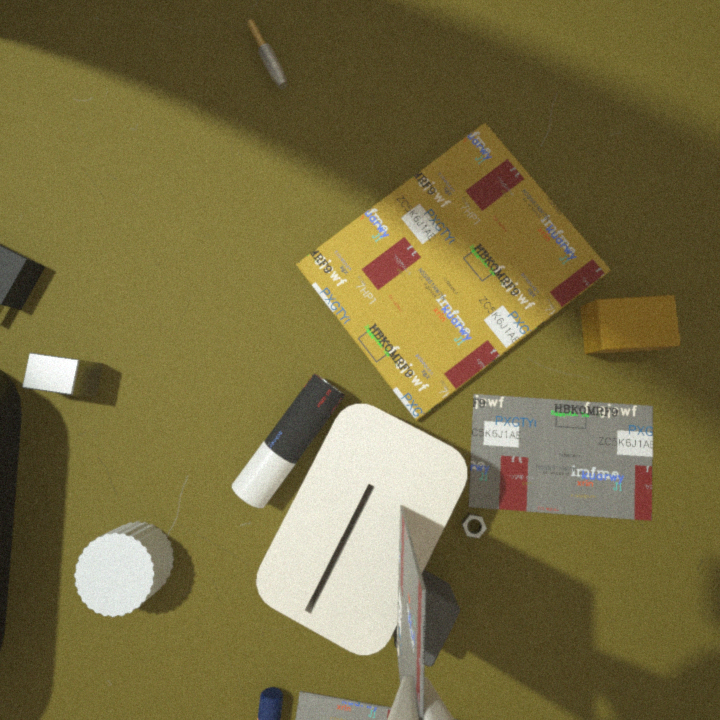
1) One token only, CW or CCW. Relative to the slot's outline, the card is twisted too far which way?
CCW
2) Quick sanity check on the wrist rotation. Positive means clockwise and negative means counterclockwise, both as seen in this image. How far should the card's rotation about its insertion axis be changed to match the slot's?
25°
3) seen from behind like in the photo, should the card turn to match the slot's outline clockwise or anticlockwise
clockwise
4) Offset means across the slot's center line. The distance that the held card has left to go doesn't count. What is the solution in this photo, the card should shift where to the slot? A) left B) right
A
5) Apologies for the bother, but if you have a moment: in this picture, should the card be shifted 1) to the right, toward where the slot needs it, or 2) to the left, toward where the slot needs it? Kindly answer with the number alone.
2
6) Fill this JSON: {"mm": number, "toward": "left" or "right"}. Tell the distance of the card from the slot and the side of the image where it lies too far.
{"mm": 24.0, "toward": "right"}
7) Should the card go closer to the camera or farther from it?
Closer
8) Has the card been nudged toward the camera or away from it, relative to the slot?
Away from it
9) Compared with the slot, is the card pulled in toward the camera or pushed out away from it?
Pushed out
